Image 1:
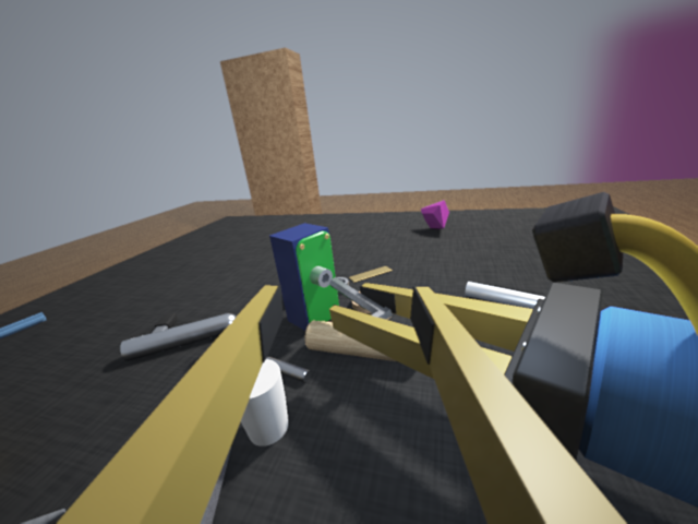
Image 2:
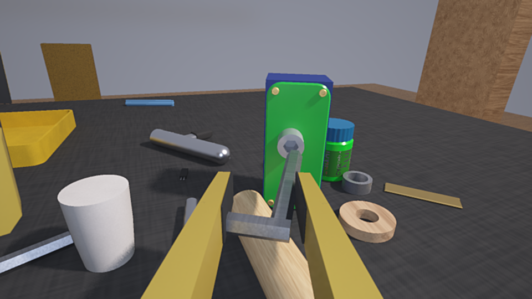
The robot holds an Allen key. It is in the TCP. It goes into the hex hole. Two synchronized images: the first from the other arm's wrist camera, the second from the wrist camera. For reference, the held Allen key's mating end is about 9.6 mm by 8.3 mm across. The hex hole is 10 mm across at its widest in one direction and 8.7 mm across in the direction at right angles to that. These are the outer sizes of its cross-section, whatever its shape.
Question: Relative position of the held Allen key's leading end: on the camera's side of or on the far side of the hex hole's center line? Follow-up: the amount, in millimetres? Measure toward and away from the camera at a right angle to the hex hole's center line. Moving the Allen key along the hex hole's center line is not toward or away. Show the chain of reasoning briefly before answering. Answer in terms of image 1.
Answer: Image 1: tip at (333,281), hex hole at (325,278)
Image 2: tip at (294,155), hex hole at (290,146)
Let g be the gap along the axis, d the offset away from image 1's camera, and s the offset downward in image 1
s ≈ 0.8 mm
In image 1 it looks 7.5 mm out along the axis: 0.72 g + 0.7 d = 7.5
In image 2 it looks 2.0 mm across the axis (right is positive): 0.71 d - 0.71 s = 2.0
Solving: g = 6.9 mm, d = 3.6 mm
Final answer: 3.6 mm to the far side
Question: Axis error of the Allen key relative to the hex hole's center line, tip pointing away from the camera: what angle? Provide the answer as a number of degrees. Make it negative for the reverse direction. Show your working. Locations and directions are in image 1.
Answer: Tip at (333,281)
50 mm back along its center line: (371,306)
If it were straight, that would be at (376,297)
The difference has a component of 1.4 px towards the camera
At about 0.71 px/mm, that's 1.4 / 0.71 = 2.0 mm
Its rear end leans asin(2.0 / 50) = 2° that way, so its tip points away from the camera
Final answer: 2
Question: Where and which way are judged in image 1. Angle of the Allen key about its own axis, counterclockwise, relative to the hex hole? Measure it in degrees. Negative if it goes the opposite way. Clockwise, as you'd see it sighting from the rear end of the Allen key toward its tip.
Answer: 1
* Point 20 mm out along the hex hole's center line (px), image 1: (341,283)
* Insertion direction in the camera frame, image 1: [-0.73, -0.20, 0.65]
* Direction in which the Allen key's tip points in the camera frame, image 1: [-0.64, -0.35, 0.69]
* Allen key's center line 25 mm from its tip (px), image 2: (289,178)
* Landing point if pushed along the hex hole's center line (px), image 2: (294,151)
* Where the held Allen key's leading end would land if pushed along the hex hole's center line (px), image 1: (328,280)
